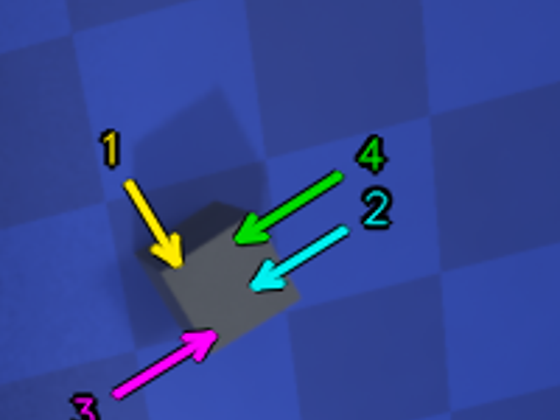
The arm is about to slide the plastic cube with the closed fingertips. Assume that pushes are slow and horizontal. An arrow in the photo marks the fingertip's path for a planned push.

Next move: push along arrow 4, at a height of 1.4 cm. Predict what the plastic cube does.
It slides, and turns counterclockwise by about 30° (seen from above).
